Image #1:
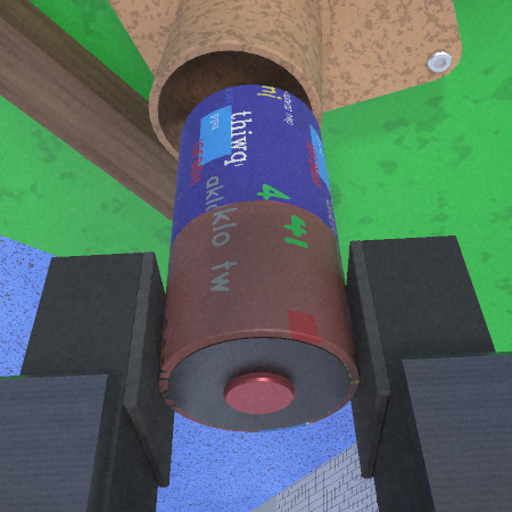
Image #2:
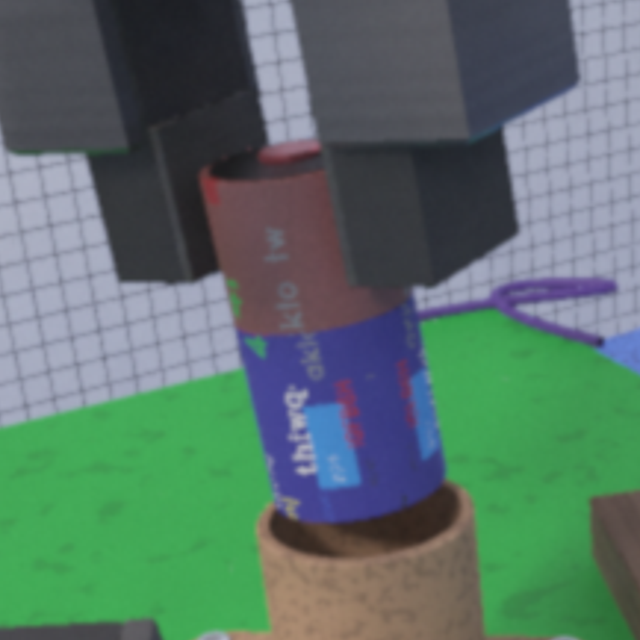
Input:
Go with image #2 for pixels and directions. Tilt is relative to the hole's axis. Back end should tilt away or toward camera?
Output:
toward

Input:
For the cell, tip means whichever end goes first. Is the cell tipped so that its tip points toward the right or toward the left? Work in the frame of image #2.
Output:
Its tip points toward the right.

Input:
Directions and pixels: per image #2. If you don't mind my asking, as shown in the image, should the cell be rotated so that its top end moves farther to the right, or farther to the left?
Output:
Its top end should move 5° farther to the right.

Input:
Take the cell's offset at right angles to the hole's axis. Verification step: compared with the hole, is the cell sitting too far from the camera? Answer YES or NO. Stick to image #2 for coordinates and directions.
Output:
YES

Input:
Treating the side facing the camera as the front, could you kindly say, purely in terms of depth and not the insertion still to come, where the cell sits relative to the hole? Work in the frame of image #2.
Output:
Behind it

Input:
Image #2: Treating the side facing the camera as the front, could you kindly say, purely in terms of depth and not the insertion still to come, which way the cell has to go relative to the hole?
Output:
Toward the front
